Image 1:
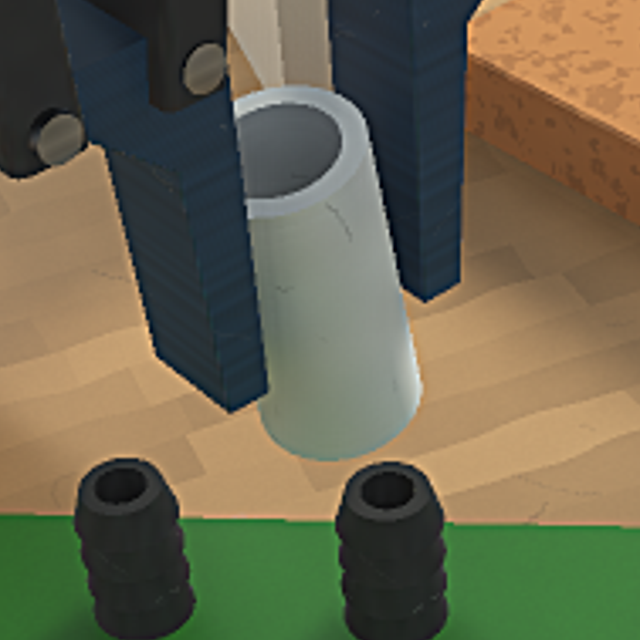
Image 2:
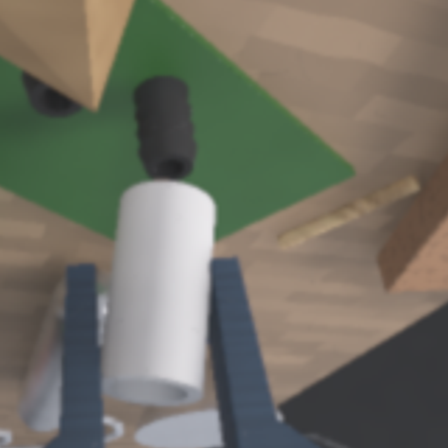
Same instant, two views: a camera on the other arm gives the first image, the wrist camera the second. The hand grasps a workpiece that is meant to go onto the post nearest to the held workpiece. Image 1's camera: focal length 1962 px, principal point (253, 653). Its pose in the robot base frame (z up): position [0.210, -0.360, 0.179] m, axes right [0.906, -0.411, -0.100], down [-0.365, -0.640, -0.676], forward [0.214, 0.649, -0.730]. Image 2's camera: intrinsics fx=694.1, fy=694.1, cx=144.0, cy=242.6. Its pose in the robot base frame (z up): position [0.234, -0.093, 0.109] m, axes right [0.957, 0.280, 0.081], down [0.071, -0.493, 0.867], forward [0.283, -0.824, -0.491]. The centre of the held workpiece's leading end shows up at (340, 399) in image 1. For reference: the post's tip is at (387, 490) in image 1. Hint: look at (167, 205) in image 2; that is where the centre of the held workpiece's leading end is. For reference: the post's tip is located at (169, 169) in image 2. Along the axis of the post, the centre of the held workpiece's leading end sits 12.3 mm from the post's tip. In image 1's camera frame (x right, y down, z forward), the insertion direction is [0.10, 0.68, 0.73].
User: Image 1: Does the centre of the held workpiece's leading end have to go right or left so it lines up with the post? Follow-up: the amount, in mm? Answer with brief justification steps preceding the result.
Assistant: Leading end at (340, 399), post at (387, 490)
Gap along the axis ≈ 12.3 mm
Pushed straight on, it lands at (347, 478)
Its miss has a component of 39.3 px left
Scale that way ≈ 8.54 px/mm
Offset = 39.3 / 8.54 = 4.6 mm
=> right, 4.6 mm
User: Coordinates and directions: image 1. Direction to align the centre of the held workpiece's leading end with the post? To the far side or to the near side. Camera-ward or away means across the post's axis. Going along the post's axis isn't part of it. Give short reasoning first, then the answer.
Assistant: Image 1: leading end at (340, 399), post at (387, 490)
Image 2: leading end at (167, 205), post at (169, 169)
Let g be the gap along the axis, d the offset away from image 1's camera, and s the offset to the right in image 1
s ≈ -4.6 mm
In image 1 it looks 10.8 mm out along the axis: 0.74 g + 0.68 d + 0.01 s = 10.8
In image 2 it looks 7.1 mm out along the axis: 0.82 g - 0.4 d + 0.41 s = 7.1
Solving: g = 12.2 mm, d = 2.6 mm
=> near side
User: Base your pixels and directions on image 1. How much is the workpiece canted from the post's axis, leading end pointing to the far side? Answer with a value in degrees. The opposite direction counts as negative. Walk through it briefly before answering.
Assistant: If it were straight, the workpiece would be seen about 50° from end-on
It's seen about 42° from end-on
Its tail end leans 50 - 42 = 8° to the near side, so its leading end points to the far side
=> 8
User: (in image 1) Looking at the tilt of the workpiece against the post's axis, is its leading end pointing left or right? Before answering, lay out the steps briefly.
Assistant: Leading end at (340, 399)
30 mm back along its center line: (289, 205)
If it were straight, that would be at (320, 173)
The difference has a component of 33.1 px left
At about 9.86 px/mm, that's 33.1 / 9.86 = 3.4 mm
Its tail end leans asin(3.4 / 30) = 7° that way, so its leading end points right
=> right
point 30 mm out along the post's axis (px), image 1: (373, 282)
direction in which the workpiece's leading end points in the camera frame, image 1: [0.21, 0.55, 0.81]
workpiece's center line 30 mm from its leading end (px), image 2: (153, 350)
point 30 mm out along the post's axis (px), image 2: (185, 296)
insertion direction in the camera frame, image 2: [-0.08, -0.87, 0.49]
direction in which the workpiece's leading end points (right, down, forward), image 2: [0.10, -0.89, 0.45]
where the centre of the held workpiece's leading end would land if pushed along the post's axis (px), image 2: (161, 155)
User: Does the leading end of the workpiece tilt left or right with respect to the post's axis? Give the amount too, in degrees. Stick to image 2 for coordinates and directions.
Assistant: right, 11 degrees
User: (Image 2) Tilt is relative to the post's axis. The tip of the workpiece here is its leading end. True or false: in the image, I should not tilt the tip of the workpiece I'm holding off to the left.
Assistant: False
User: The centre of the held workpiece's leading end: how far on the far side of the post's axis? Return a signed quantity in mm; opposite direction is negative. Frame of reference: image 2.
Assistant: -5.1
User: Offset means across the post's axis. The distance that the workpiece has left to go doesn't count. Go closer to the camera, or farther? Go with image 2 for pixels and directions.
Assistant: Farther.
